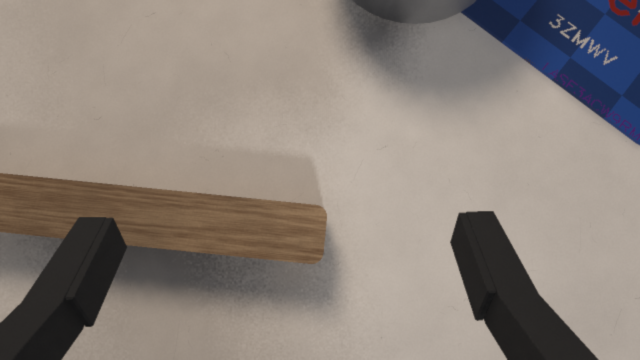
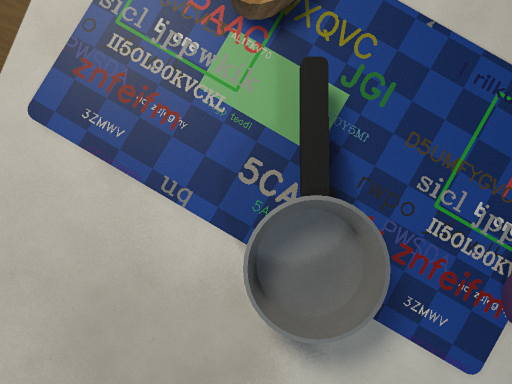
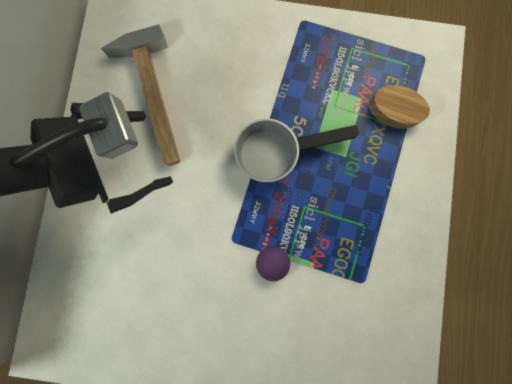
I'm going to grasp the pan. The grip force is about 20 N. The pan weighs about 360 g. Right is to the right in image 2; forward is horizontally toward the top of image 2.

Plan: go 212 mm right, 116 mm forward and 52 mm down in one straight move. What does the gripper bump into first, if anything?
Nothing
